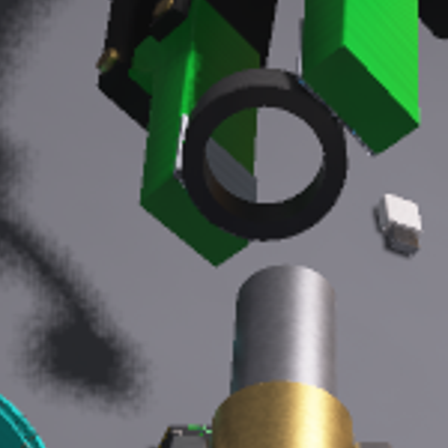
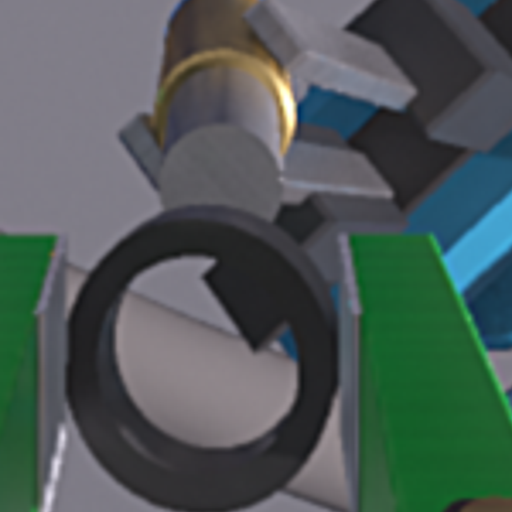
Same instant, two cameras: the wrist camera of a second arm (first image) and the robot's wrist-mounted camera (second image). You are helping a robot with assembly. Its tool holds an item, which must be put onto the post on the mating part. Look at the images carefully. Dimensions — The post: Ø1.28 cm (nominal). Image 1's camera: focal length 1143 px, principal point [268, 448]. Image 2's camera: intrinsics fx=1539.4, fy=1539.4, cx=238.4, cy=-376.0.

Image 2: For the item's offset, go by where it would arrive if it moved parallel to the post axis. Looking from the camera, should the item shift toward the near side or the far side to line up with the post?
Near side
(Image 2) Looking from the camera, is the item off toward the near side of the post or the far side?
Far side
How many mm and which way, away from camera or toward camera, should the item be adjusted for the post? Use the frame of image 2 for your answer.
5.0 mm toward the camera.
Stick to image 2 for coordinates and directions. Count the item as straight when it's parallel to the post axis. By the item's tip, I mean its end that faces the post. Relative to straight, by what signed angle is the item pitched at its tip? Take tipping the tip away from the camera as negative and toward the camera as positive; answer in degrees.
-9°
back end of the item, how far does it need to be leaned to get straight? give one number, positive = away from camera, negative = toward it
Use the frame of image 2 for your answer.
+9°
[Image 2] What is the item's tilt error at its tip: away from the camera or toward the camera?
The tip is off by 9° away from the camera.
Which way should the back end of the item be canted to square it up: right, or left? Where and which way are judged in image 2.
It should be canted right.
